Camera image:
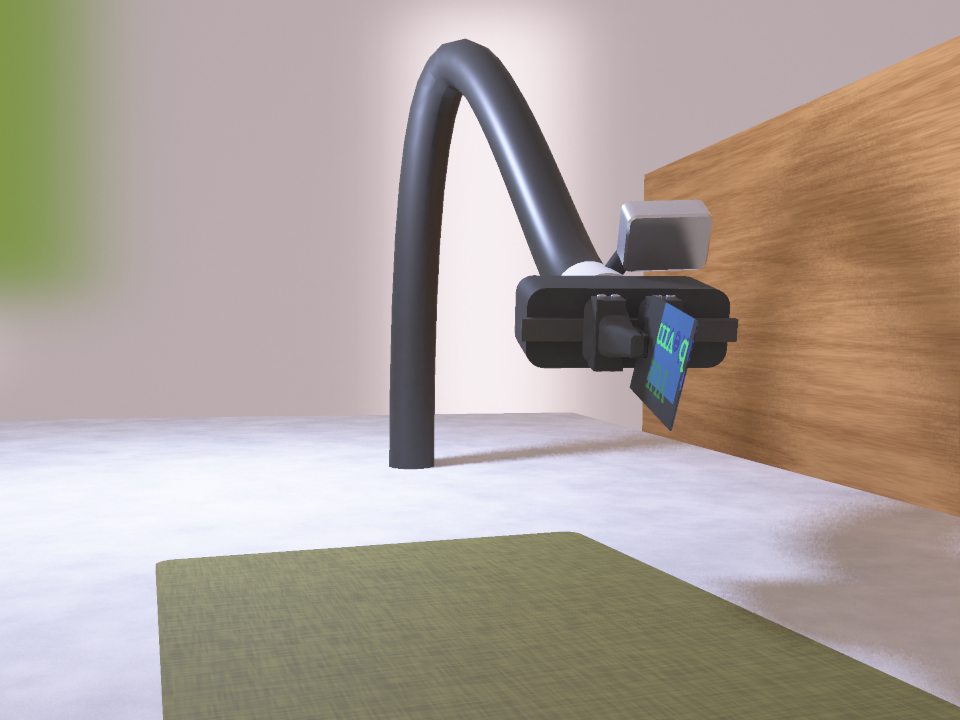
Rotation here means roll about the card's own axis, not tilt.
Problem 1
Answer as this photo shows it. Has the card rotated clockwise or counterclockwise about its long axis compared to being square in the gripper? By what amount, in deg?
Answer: 11° clockwise
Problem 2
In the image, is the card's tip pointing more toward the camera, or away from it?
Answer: toward
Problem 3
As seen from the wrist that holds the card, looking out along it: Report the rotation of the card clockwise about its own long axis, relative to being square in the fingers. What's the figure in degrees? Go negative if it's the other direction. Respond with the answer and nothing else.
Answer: -11
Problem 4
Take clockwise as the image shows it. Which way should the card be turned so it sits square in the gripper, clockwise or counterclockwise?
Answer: counterclockwise
